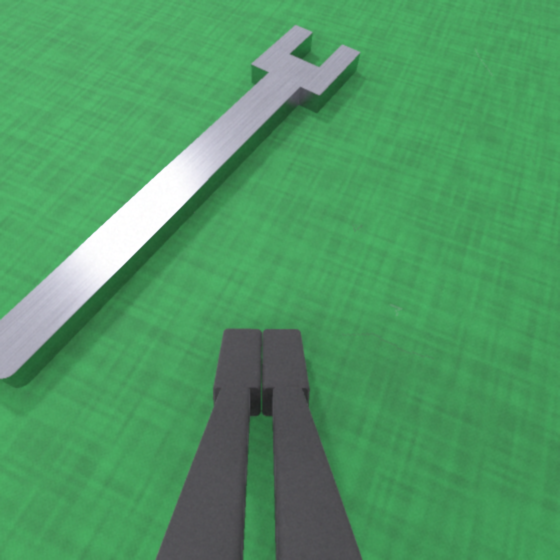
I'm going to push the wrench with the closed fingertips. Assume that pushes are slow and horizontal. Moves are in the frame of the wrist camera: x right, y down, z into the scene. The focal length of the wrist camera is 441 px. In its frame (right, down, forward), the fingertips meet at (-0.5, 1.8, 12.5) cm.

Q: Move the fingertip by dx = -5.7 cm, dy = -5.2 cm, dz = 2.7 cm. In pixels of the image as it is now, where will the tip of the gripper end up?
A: (101, 181)

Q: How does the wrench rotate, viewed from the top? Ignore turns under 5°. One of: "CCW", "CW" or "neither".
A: CW
